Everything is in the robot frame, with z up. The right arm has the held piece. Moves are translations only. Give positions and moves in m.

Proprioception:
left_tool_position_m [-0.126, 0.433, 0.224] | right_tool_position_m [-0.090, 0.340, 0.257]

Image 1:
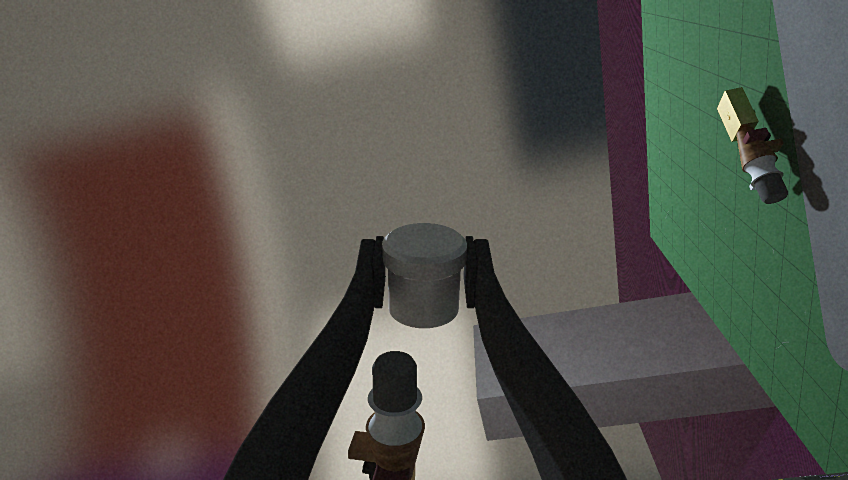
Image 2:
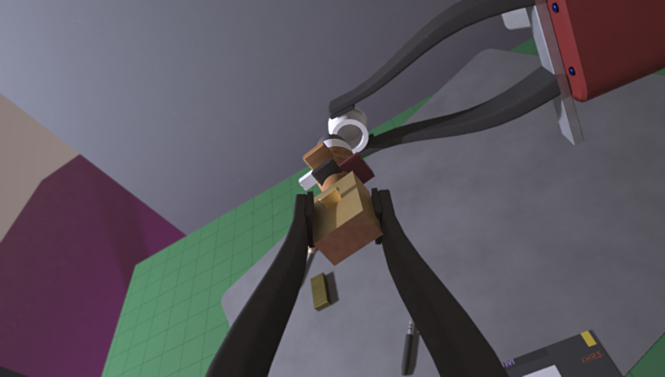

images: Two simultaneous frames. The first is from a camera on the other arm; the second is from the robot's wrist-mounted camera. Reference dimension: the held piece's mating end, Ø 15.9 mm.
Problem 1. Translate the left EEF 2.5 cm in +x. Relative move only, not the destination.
[0.025, 0.000, 0.000]
